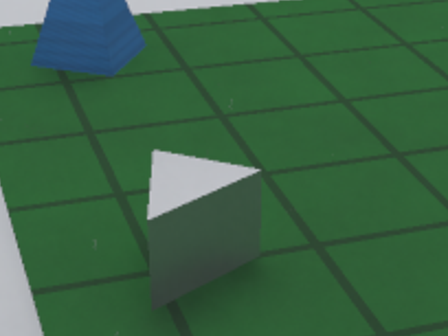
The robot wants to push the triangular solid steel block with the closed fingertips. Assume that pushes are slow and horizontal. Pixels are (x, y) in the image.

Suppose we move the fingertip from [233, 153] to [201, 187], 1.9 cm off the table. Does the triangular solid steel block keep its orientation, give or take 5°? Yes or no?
Yes
